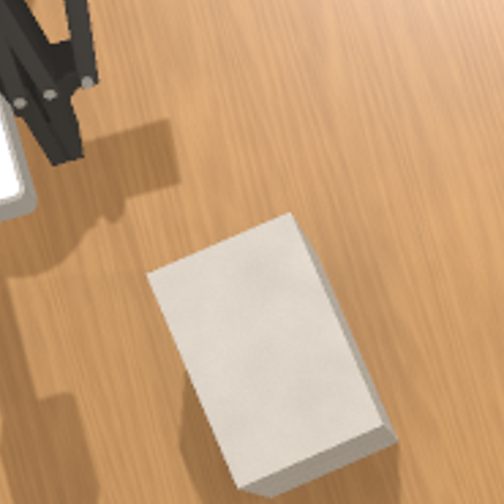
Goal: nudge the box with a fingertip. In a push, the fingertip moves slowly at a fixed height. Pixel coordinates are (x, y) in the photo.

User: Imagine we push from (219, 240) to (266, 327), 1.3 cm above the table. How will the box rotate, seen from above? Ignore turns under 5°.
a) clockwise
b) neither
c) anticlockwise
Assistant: b
